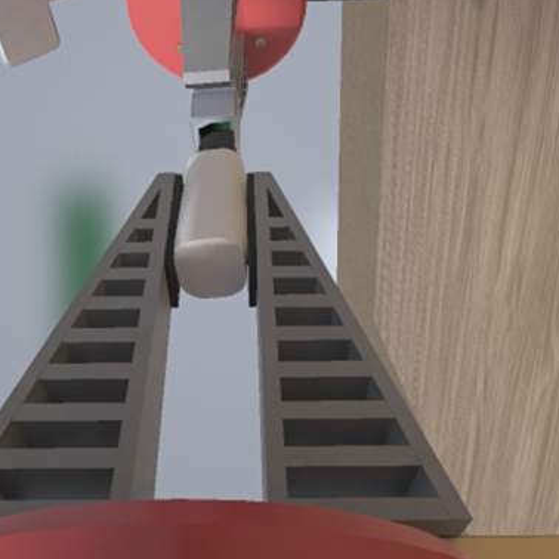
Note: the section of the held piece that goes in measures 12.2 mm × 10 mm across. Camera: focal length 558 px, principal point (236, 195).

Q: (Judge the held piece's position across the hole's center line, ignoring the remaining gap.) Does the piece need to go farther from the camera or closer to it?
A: Farther from the camera, by 5.6 mm.

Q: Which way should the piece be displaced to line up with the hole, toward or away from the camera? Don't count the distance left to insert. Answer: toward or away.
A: away

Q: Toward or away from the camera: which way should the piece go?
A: Away from the camera

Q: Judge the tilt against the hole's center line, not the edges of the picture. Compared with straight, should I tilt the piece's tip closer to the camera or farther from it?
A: Closer to the camera.

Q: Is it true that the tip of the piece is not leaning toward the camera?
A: Yes

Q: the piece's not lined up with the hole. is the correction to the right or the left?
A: to the left

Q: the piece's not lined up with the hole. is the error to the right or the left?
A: to the right
